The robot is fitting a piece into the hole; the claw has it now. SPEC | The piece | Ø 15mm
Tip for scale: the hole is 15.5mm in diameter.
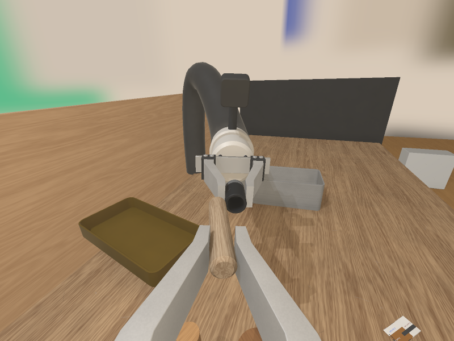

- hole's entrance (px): (235, 204)
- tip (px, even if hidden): (217, 203)
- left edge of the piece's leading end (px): (211, 203)
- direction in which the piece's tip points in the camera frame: [-0.09, -0.29, 0.95]
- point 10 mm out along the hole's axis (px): (236, 210)
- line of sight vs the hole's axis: 30 degrees
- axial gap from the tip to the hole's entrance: 0.7 mm
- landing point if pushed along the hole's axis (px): (217, 203)
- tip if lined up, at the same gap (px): (235, 204)
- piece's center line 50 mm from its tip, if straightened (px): (214, 241)
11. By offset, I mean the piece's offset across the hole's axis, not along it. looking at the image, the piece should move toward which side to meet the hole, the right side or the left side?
the right side
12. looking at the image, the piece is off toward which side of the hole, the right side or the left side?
the left side
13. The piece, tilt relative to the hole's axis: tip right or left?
left
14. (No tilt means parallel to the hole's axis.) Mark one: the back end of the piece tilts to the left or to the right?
right
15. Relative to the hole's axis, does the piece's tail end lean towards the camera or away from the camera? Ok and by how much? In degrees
towards, 3 degrees
